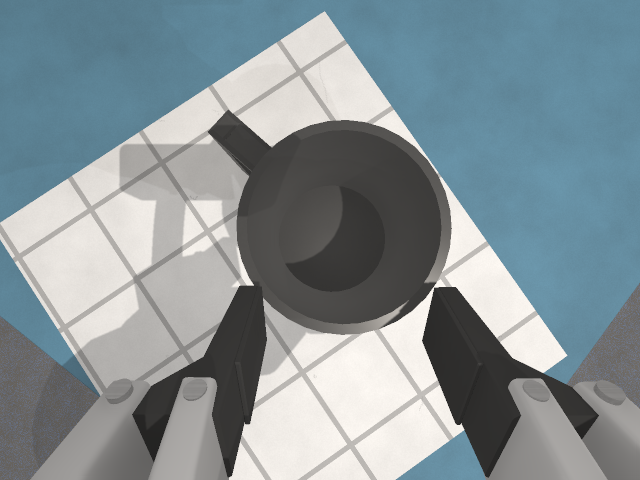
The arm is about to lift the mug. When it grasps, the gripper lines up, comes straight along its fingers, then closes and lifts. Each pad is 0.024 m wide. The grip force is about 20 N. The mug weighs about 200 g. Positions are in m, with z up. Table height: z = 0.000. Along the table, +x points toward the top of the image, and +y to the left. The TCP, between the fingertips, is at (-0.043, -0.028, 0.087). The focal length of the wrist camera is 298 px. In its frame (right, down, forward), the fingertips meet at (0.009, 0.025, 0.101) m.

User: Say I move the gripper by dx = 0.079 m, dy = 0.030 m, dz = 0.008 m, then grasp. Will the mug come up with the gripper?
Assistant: No

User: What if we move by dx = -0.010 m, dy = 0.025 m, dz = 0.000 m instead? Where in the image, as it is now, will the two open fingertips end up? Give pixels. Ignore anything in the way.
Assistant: (189, 343) and (353, 344)

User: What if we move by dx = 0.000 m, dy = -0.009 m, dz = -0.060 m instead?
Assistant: (300, 291) and (402, 291)
